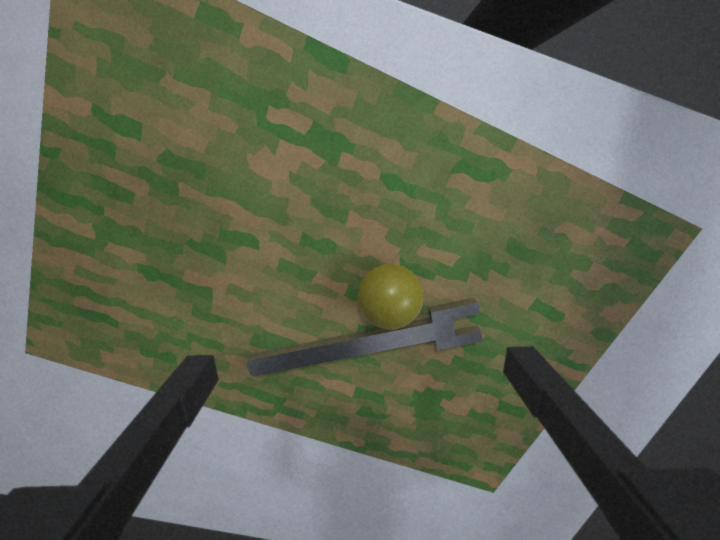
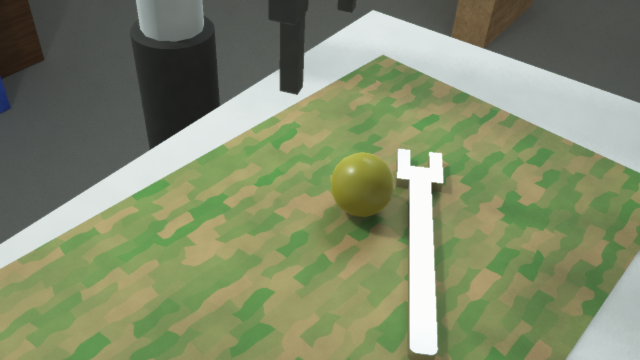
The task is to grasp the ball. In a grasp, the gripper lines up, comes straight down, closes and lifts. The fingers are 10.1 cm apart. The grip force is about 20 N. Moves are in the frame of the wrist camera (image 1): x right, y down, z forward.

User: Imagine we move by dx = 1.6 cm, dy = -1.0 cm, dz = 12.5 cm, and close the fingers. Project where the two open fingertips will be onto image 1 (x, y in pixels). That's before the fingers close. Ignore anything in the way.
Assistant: [314, 302] and [449, 299]

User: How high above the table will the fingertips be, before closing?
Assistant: 2.8 cm

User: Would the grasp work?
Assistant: Yes.
